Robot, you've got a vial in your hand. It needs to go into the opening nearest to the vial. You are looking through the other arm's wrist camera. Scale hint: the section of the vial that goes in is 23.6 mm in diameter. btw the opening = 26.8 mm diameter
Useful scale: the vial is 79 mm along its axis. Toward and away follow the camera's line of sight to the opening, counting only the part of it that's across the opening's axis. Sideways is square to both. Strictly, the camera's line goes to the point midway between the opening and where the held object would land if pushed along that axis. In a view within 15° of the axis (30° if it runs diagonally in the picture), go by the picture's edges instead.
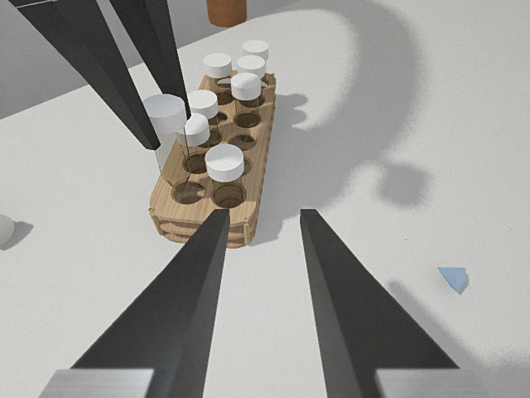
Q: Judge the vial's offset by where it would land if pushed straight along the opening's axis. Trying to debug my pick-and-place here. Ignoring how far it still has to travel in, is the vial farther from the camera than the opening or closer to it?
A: Closer

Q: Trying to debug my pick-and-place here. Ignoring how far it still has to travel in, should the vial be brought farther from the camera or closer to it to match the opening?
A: Farther

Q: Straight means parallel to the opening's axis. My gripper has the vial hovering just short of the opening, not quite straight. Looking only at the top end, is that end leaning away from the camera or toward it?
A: Away from the camera.

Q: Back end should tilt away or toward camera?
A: toward

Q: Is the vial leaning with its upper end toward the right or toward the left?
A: Its upper end is leaning toward the right.

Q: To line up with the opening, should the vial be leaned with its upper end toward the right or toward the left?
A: Its upper end should be leaned toward the left.

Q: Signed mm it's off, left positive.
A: 7 mm
